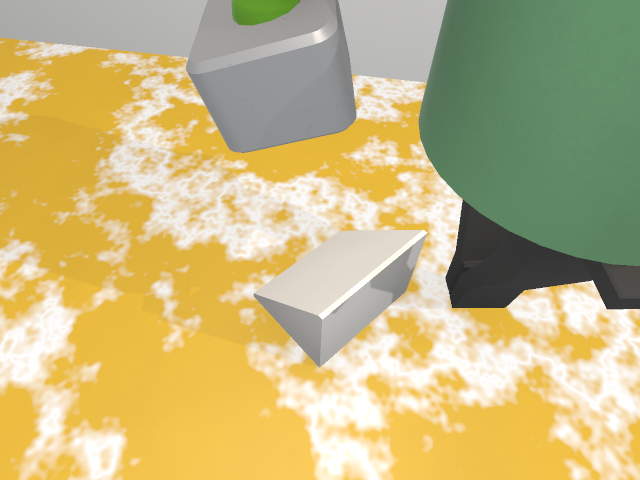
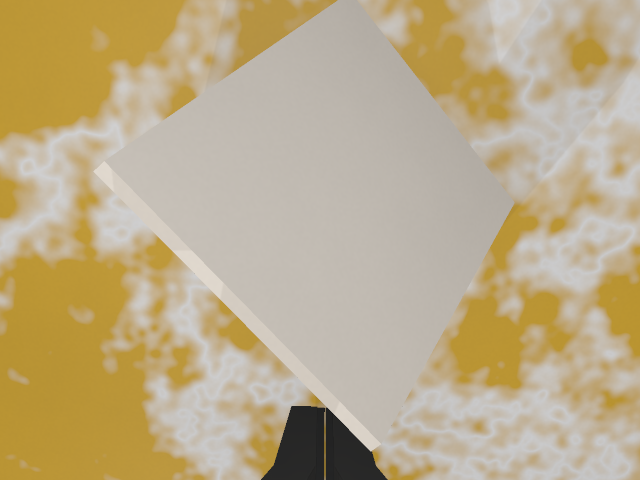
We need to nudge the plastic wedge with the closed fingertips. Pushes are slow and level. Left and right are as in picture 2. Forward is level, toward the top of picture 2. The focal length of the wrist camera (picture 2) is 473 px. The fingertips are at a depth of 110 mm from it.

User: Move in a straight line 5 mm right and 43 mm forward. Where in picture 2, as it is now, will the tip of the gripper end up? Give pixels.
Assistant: (349, 274)

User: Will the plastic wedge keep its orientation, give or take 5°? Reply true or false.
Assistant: false

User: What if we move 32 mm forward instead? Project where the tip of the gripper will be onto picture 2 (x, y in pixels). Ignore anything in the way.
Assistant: (325, 322)
